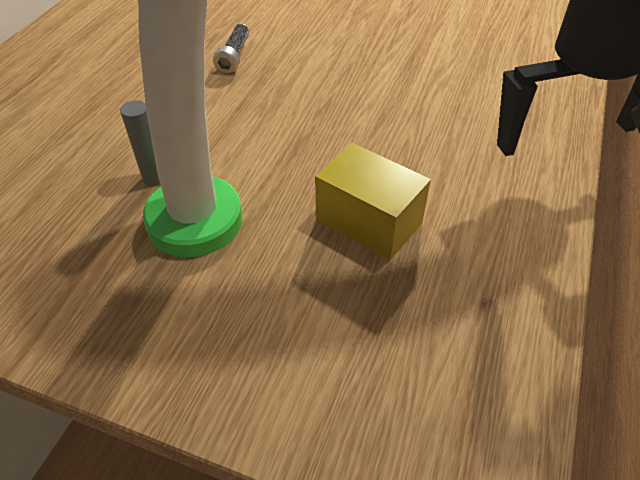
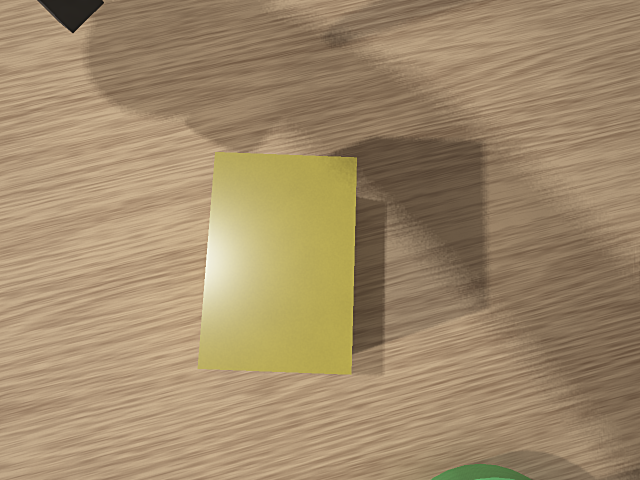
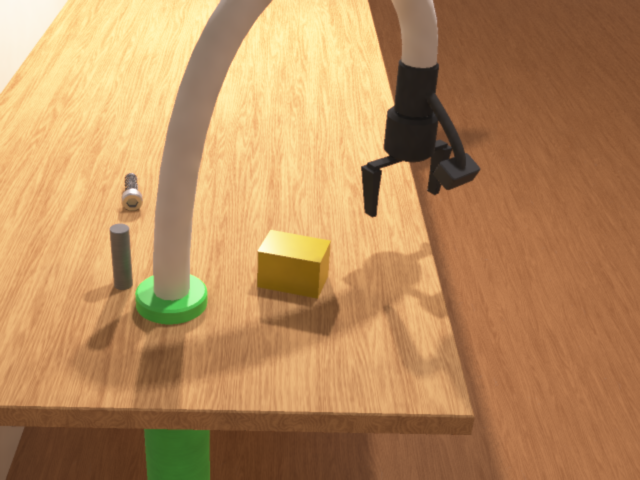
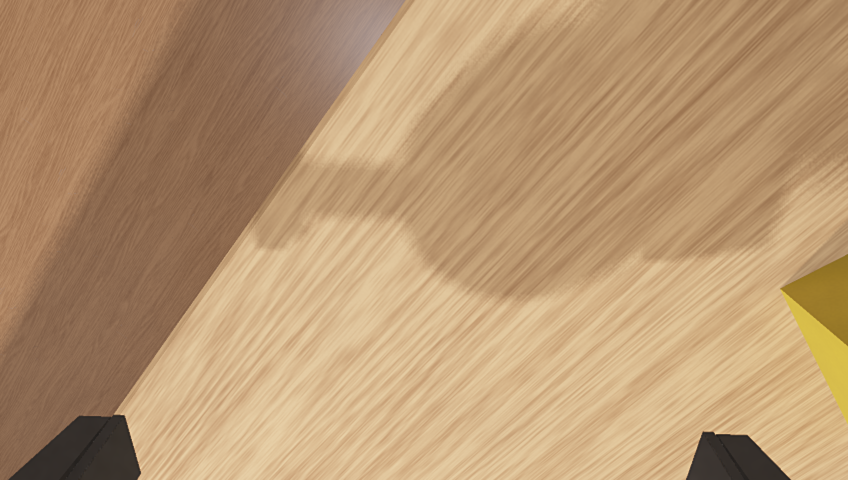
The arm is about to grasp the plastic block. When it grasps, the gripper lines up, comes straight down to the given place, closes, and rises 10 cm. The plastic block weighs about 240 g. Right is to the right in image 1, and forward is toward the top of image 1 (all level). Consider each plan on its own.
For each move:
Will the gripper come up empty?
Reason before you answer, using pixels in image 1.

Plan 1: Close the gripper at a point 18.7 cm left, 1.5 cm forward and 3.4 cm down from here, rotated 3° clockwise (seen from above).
Open fingertips: (292, 166) and (405, 149)
Their height above the table: 4.4 cm
Way in: clear.
The fingers overlap it by 1.2 cm from their tips.
They meet a corner or a slope.
That's too steep for friction to hold.
Answer: Yes.

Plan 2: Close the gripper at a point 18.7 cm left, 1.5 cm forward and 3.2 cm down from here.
Open fingertips: (292, 166) and (404, 144)
Their height above the table: 4.7 cm
Way in: clear.
The fingers overlap it by 1.0 cm from their tips.
They meet a corner or a slope.
That's too steep for friction to hold.
Answer: Yes.

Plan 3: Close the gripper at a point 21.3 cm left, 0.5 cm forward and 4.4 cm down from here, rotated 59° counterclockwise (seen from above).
Open fingertips: (304, 214) and (335, 137)
Their height above the table: 3.4 cm
Way in: clear.
The fingers overlap it by 2.2 cm from their tips.
They meet a corner or a slope.
That's too steep for friction to hold.
Answer: Yes.
